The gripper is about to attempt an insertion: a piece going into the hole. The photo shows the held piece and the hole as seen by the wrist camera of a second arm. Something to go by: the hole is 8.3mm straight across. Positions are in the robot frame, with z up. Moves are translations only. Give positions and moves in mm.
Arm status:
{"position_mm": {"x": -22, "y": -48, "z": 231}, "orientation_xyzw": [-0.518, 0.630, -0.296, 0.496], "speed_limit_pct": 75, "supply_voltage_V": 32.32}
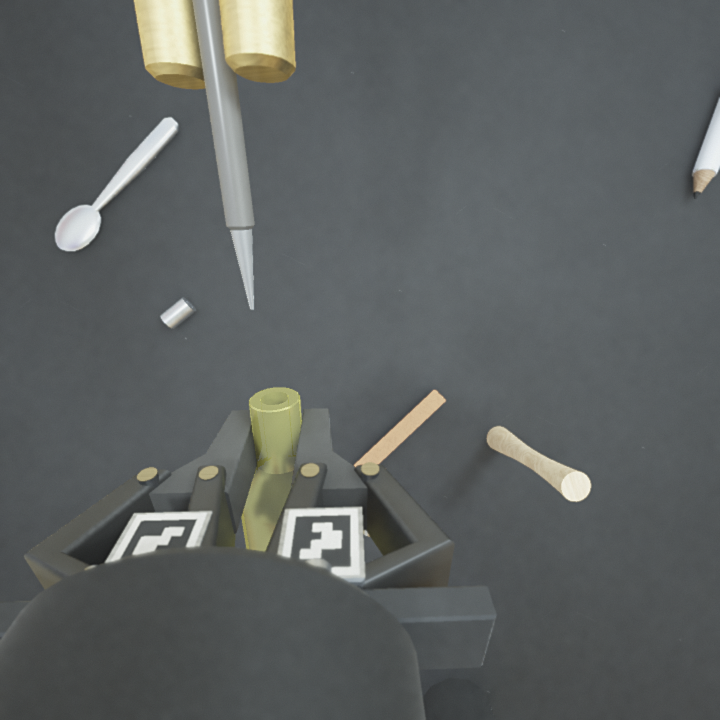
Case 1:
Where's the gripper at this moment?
{"x": -22, "y": -48, "z": 231}
